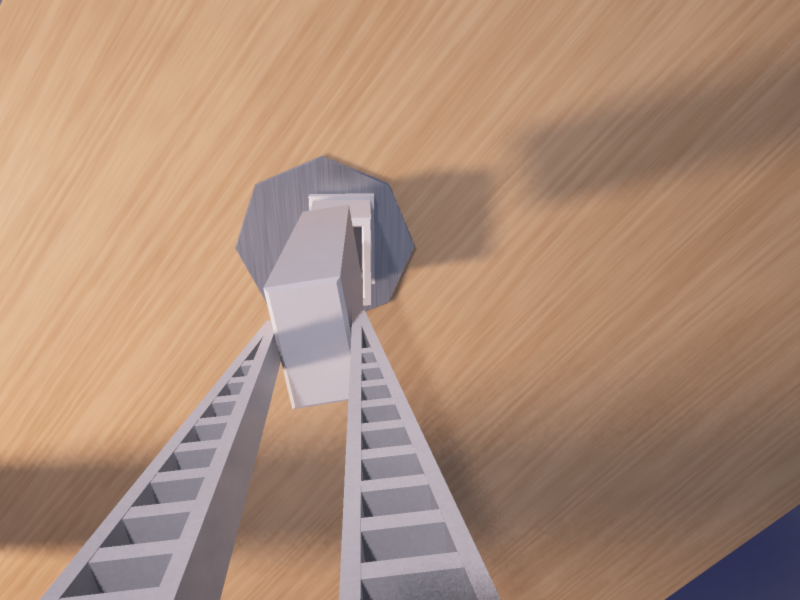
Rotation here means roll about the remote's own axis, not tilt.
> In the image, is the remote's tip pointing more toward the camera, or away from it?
Away

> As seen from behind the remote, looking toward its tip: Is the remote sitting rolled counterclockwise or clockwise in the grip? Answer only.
Counterclockwise

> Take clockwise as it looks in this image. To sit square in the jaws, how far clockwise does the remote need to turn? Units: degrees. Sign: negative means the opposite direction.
3
